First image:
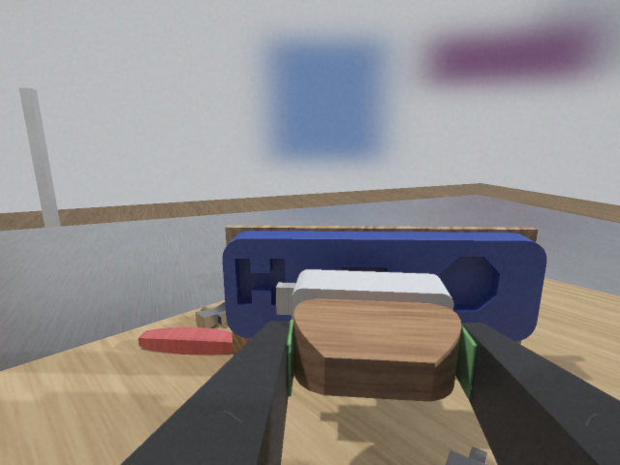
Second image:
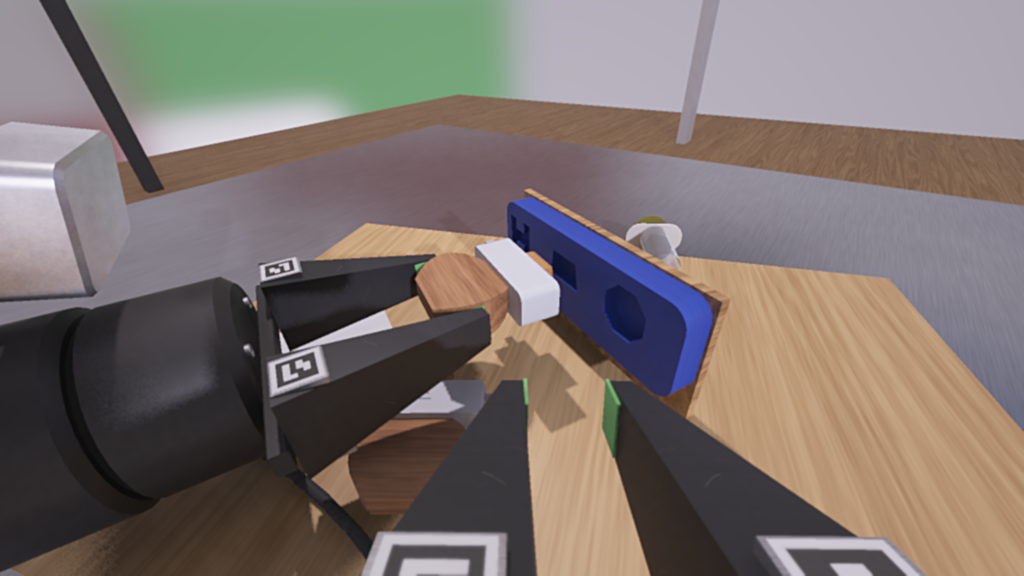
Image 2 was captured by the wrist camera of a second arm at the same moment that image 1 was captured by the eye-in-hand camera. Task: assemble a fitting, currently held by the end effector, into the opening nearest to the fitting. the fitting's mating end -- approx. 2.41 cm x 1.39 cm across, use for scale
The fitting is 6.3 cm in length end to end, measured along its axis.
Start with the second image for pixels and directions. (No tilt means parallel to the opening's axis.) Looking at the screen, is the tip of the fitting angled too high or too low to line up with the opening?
Too low
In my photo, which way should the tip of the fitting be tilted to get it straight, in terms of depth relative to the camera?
Away from the camera
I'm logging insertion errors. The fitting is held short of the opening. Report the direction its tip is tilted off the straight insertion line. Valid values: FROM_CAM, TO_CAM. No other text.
TO_CAM
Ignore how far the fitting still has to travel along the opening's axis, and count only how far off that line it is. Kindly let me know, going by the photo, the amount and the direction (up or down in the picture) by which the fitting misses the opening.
Up, 2.9 mm
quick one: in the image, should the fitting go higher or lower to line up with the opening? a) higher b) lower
b
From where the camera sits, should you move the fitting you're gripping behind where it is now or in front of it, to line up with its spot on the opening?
Behind
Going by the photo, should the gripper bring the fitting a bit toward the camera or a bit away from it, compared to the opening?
A bit away from the camera, 2.2 mm.
